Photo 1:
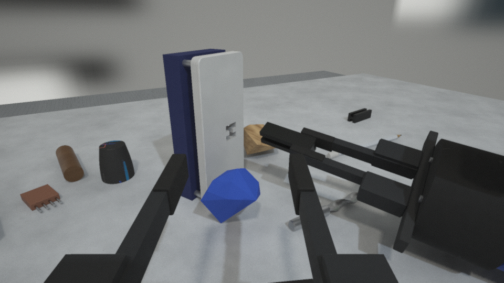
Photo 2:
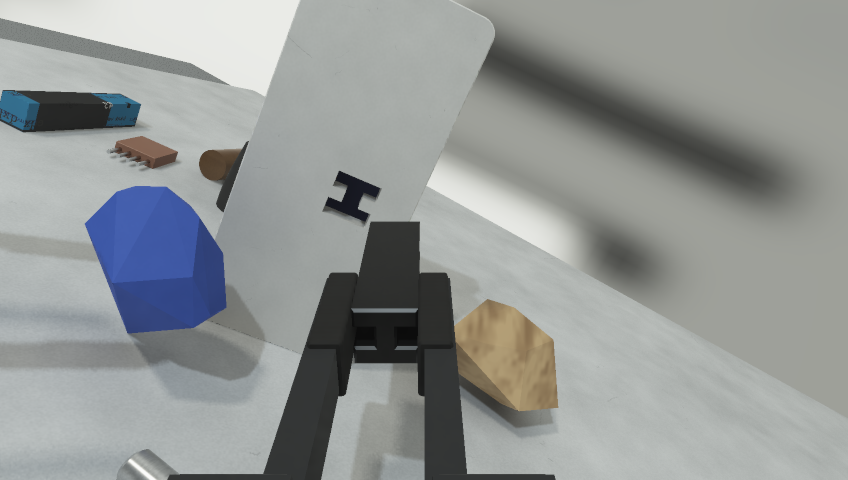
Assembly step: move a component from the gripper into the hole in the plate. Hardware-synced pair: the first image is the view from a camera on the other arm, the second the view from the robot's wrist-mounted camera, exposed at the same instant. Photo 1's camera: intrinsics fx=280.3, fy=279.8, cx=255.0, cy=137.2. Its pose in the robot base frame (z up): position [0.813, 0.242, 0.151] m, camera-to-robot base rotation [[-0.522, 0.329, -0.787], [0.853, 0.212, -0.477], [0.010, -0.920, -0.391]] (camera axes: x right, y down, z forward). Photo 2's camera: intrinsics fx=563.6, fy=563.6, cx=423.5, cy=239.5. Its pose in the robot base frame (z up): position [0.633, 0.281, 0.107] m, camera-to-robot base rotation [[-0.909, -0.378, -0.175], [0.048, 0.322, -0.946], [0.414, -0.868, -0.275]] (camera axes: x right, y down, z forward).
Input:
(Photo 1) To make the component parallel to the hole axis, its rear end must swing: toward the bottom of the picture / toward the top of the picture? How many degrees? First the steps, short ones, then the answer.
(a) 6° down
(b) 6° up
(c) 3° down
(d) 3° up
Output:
Tip at (263, 131)
30 mm back along its center line: (294, 142)
If it were straight, that would be at (295, 139)
The difference has a component of 3.7 px toward the bottom of the picture
At about 1.19 px/mm, that's 3.7 / 1.19 = 3.1 mm
Its rear end leans asin(3.1 / 30) = 6° that way, so its tip points toward the top of the picture
Answer: b
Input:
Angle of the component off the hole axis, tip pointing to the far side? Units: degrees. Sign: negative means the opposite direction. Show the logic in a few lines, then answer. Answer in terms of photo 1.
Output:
If it were straight, the component would be seen about 63° from end-on
It's seen about 66° from end-on
Its rear end leans 66 - 63 = 3° to the far side, so its tip points to the near side
Answer: -3
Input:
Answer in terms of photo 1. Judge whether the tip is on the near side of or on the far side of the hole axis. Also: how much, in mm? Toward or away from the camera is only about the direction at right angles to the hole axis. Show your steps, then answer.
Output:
Photo 1: tip at (263, 131), hole at (231, 131)
Photo 2: tip at (395, 243), hole at (351, 200)
Let g be the gap along the axis, d the offset away from photo 1's camera, and s the offset downward in photo 1
s ≈ -6.6 mm
In photo 1 it looks 27.9 mm out along the axis: 0.83 g + 0.55 d + 0.01 s = 27.9
In photo 2 it looks 15.2 mm across the axis (right is positive): 0.84 d - 0.53 s = 15.2
Solving: g = 24.5 mm, d = 13.9 mm
Answer: Far side, 13.9 mm
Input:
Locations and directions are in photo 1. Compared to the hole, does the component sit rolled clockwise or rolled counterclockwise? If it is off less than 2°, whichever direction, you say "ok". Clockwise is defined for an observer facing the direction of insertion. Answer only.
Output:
Counterclockwise
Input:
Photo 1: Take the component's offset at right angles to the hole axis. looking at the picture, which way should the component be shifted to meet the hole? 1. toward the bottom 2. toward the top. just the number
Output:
1
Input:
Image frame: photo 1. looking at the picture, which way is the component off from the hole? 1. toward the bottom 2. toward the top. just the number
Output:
2
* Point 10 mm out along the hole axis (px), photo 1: (240, 134)
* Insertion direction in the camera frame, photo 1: [-0.85, -0.21, 0.48]
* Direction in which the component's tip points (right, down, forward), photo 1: [-0.85, -0.31, 0.43]
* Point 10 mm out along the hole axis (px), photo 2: (349, 208)
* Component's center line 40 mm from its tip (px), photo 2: (387, 320)
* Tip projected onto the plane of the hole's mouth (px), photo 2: (395, 218)
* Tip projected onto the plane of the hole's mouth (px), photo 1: (240, 126)
